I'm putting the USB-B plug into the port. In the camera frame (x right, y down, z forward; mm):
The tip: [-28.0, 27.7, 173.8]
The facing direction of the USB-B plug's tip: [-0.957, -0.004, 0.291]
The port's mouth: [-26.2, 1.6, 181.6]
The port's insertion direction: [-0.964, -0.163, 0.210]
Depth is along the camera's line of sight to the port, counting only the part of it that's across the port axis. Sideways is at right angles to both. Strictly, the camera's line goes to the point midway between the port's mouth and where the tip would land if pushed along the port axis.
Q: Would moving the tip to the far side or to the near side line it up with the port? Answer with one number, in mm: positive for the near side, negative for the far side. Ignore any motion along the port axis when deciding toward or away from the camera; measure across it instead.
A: -4.1
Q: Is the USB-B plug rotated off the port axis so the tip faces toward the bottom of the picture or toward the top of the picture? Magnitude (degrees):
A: down, 8°
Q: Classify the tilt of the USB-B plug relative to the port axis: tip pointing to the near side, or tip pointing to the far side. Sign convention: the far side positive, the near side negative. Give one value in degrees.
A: 6
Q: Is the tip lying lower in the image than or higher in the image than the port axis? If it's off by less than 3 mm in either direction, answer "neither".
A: lower
